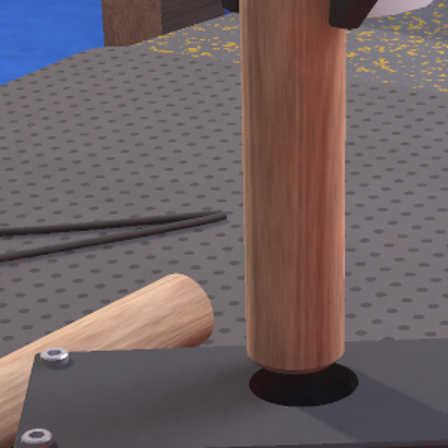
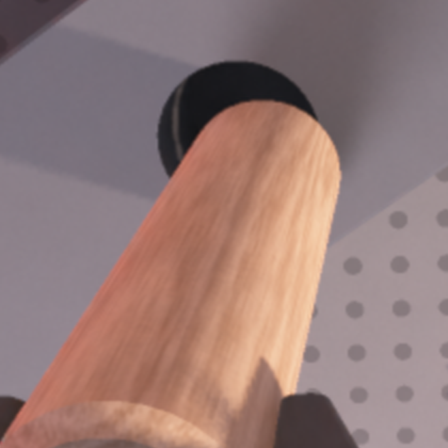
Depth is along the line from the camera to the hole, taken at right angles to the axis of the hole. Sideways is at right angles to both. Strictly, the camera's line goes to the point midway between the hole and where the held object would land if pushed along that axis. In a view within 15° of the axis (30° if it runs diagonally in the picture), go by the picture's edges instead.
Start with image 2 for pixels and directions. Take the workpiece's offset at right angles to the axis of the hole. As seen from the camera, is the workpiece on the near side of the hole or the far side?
far

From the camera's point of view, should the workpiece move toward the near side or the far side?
Toward the near side.

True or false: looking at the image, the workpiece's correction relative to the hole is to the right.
False

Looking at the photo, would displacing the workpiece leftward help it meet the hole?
Yes

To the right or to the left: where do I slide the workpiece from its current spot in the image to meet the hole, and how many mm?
To the left, 6 mm
